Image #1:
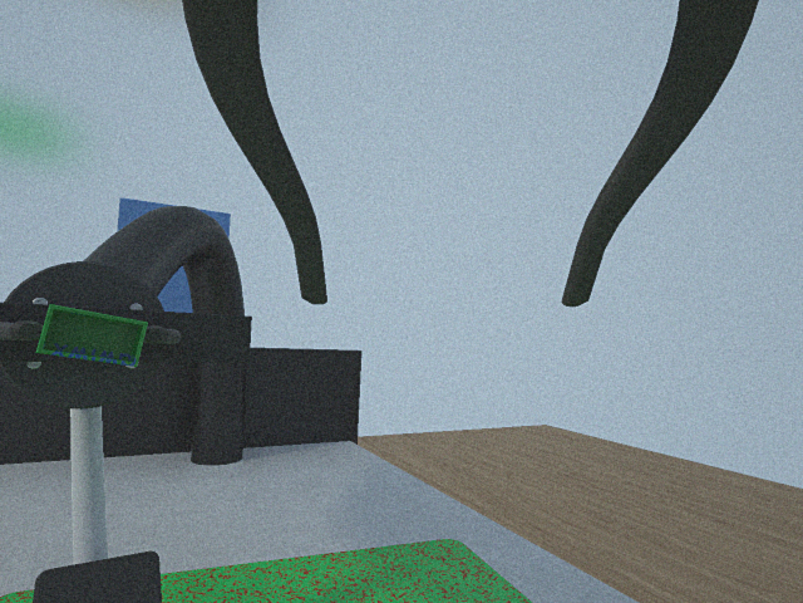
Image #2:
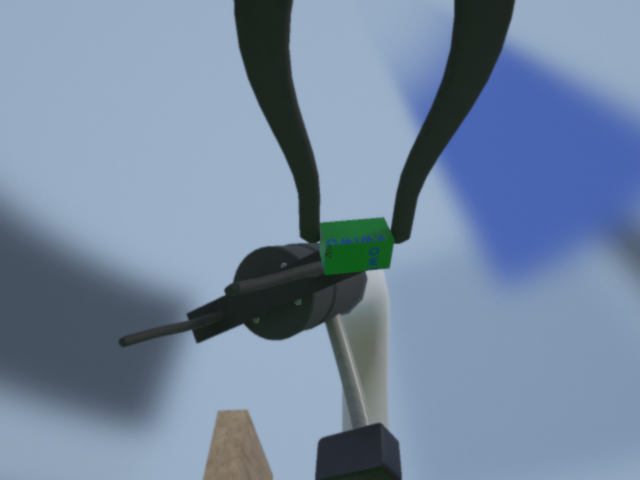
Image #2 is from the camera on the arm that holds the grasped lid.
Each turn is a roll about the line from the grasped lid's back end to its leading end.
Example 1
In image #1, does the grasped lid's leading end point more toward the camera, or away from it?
toward
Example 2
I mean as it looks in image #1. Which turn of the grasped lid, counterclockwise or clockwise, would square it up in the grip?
counterclockwise
